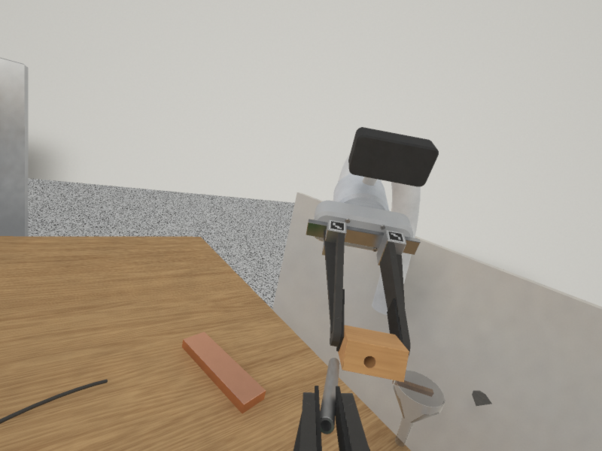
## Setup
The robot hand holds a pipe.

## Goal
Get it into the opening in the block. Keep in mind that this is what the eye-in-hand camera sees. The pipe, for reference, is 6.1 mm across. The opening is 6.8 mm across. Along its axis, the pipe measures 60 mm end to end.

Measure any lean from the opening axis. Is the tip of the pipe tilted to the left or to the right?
The tip is tilted to the right.
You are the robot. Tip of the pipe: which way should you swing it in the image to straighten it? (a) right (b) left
b
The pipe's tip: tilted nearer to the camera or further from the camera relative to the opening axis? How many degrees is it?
6° further
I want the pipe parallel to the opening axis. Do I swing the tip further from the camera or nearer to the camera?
Nearer
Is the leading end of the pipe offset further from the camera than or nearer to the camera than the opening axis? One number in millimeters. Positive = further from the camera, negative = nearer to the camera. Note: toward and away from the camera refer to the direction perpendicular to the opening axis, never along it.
-7.6
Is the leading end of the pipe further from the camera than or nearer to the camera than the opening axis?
Nearer
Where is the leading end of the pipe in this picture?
(334, 363)
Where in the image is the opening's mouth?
(369, 362)
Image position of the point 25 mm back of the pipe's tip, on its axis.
(331, 383)
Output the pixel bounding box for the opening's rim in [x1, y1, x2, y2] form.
[363, 356, 375, 368]
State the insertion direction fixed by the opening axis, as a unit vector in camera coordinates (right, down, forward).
[0.03, 0.02, 1.00]
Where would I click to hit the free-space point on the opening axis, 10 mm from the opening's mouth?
(373, 370)
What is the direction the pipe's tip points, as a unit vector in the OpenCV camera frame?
[0.16, 0.08, 0.98]
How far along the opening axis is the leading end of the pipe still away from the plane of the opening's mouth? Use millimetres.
4.7 mm
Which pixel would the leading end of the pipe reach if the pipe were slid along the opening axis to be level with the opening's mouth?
(333, 359)
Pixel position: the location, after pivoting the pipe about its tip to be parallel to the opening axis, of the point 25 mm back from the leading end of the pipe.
(338, 386)
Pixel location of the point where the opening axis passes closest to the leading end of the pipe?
(371, 366)
